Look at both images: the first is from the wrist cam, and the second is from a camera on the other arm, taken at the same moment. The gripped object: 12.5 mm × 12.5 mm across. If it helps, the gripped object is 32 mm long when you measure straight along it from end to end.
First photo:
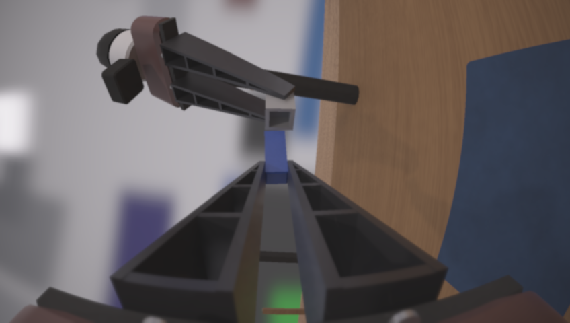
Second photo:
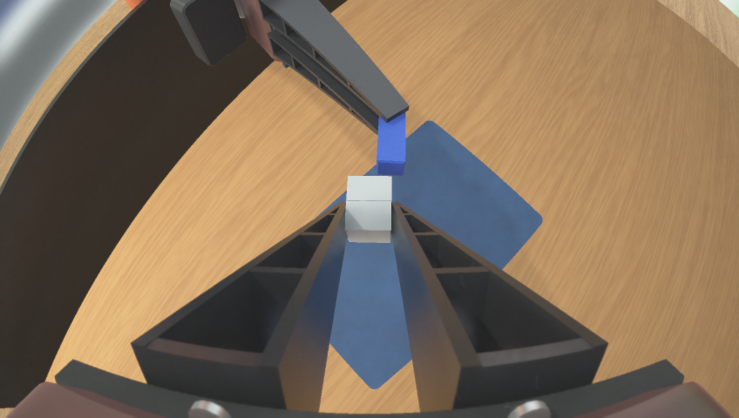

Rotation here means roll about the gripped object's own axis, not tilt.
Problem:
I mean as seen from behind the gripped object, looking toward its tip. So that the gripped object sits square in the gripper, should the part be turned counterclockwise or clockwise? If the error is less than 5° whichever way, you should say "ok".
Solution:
ok
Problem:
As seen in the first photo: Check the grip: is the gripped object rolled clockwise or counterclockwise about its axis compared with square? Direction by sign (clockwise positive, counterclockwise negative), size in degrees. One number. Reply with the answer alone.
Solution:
1
